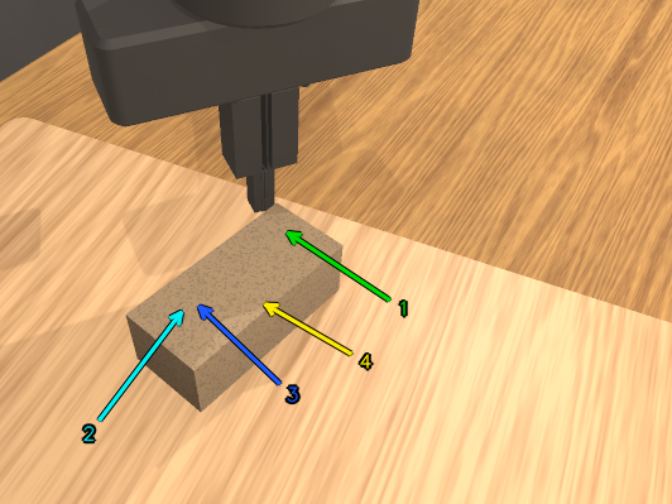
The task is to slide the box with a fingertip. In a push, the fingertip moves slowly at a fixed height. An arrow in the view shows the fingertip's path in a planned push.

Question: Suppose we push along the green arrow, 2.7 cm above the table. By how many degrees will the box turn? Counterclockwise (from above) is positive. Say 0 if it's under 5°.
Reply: 31

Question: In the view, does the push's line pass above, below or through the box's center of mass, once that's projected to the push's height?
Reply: Above it

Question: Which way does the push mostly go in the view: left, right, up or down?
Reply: left
